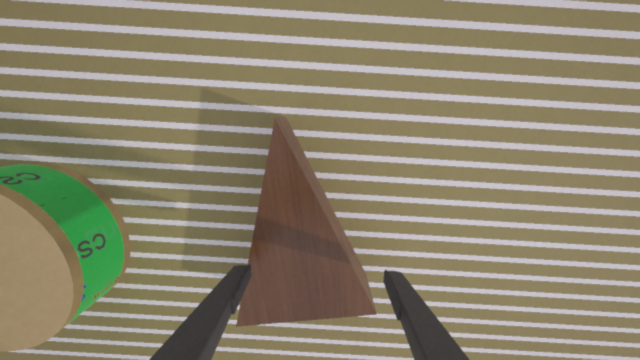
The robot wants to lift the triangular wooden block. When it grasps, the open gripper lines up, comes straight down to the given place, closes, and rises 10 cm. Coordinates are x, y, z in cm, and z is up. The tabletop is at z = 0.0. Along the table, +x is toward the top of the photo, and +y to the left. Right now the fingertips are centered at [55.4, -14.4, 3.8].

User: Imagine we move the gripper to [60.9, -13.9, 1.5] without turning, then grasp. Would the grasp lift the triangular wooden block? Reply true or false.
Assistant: true
